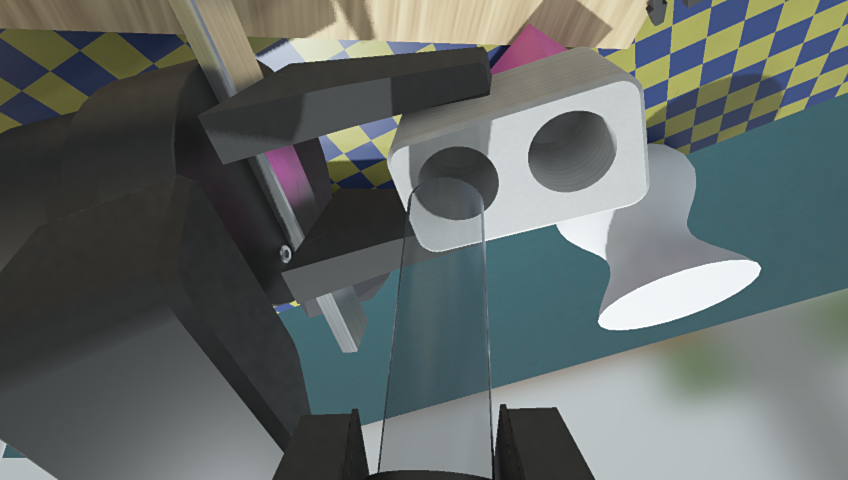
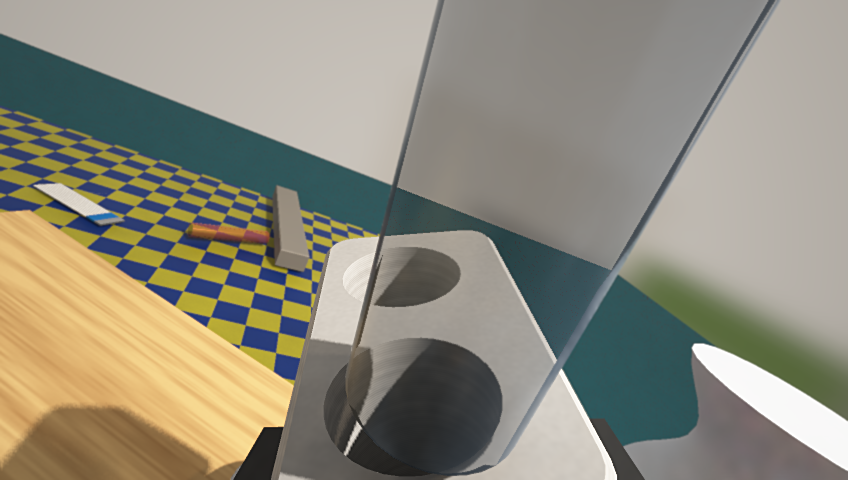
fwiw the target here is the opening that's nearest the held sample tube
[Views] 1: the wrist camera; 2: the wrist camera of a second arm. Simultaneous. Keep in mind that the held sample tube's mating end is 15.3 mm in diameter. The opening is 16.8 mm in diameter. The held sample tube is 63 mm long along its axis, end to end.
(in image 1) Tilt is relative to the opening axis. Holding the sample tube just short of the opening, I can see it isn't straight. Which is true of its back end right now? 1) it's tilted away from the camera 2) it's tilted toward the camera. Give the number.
1

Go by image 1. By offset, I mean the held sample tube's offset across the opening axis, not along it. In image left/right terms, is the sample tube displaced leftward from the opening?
Yes

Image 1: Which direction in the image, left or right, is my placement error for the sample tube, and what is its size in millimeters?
Left, 2 mm

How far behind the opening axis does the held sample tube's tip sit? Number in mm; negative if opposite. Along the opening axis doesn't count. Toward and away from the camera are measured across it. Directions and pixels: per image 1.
2

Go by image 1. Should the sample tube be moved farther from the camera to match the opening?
No
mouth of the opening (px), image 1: (457, 185)
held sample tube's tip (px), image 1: (445, 202)
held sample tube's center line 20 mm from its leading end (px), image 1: (442, 285)
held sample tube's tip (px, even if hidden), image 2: (432, 394)
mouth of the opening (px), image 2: (413, 394)
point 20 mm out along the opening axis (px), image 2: (399, 195)
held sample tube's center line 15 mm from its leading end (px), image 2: (491, 249)
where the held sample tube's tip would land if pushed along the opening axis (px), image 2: (433, 418)
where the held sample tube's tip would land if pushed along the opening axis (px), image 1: (445, 195)

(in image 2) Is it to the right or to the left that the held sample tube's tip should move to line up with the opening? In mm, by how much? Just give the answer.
2 mm left

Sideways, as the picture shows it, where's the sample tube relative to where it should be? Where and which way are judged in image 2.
Too far right
